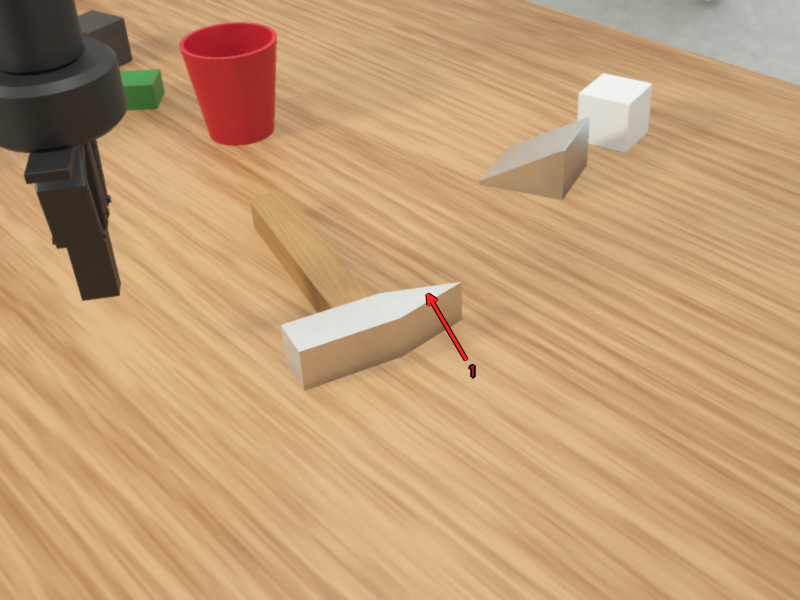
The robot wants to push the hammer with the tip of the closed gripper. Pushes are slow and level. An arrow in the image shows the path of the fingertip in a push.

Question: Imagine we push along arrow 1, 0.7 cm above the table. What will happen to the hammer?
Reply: It slides, and turns counterclockwise by about 30° (seen from above).
